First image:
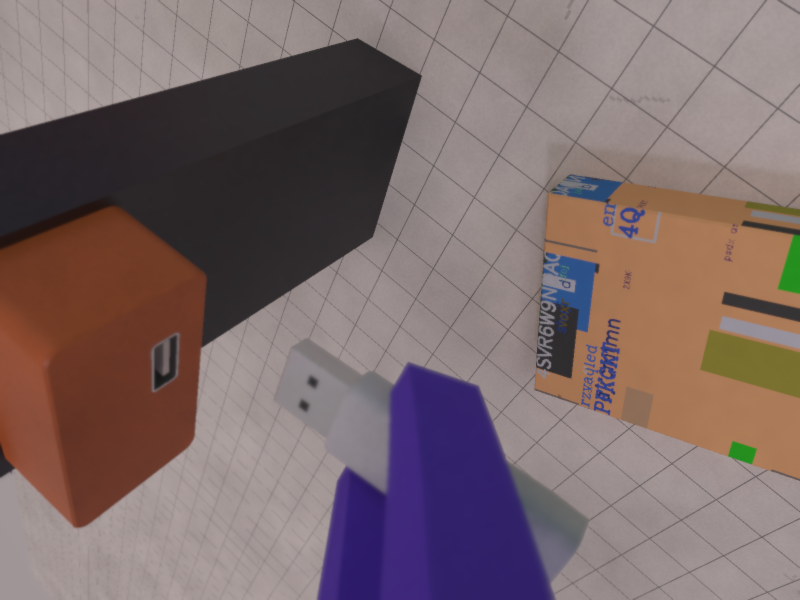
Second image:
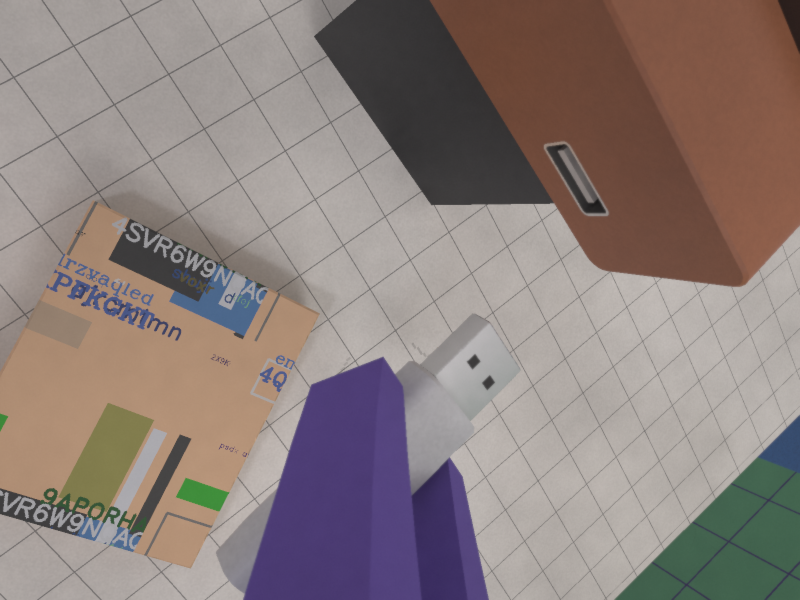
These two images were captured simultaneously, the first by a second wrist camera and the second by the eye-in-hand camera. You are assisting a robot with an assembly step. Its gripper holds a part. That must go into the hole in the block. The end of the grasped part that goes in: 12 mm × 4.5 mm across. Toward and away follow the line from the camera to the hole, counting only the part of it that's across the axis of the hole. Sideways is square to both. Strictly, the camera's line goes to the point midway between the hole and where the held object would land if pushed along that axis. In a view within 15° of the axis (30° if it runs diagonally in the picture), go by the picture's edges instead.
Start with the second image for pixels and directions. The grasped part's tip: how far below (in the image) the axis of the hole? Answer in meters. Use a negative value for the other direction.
0.0094
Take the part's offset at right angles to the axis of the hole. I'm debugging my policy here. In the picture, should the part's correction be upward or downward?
Upward
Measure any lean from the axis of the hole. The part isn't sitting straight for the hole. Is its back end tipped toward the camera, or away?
Away
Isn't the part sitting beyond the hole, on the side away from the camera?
Yes
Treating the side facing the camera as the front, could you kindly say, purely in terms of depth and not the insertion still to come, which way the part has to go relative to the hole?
Toward the front
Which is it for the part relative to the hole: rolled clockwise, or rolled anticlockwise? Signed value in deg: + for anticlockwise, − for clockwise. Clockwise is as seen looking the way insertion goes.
-12
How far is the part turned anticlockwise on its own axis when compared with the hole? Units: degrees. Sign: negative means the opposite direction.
-12
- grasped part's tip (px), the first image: (289, 369)
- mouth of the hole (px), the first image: (165, 362)
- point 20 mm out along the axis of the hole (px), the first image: (243, 429)
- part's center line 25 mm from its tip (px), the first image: (412, 455)
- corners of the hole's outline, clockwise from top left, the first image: (153, 347), (177, 333), (175, 376), (153, 391)
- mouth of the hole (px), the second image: (576, 180)
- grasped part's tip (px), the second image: (497, 341)
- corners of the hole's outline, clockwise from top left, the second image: (545, 146), (567, 143), (607, 213), (584, 213)
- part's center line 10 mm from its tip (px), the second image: (453, 385)
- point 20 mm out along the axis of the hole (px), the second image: (483, 267)
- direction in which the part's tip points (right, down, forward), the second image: [0.72, -0.67, 0.16]
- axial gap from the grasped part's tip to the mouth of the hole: 0.0226 m
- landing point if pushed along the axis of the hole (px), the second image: (591, 249)
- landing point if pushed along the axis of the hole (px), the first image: (195, 294)
